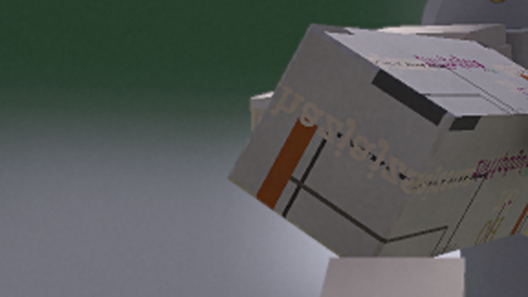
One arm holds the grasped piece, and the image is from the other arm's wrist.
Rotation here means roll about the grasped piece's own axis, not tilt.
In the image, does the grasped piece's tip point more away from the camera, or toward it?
toward
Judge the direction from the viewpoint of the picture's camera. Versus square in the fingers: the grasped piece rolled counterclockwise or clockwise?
clockwise
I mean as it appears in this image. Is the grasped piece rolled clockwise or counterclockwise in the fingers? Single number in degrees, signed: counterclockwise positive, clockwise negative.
-32
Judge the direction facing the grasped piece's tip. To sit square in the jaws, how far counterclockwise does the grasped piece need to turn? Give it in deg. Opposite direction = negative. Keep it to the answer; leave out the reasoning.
32
